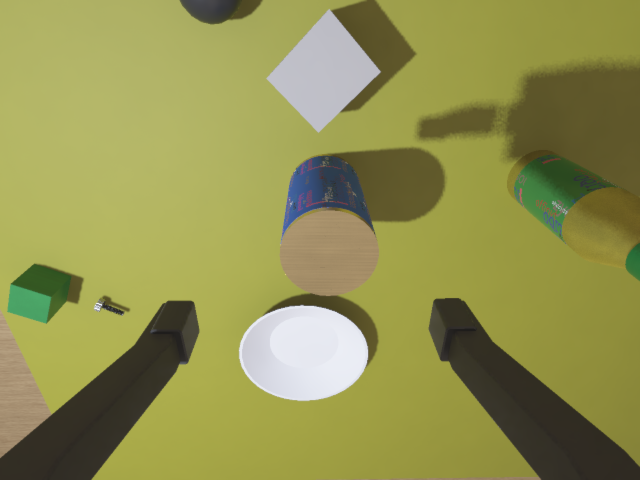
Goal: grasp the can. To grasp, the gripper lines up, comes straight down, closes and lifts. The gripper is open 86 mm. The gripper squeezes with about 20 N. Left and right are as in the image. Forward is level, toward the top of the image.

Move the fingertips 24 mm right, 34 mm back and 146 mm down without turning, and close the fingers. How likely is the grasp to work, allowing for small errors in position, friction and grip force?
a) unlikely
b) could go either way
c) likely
a
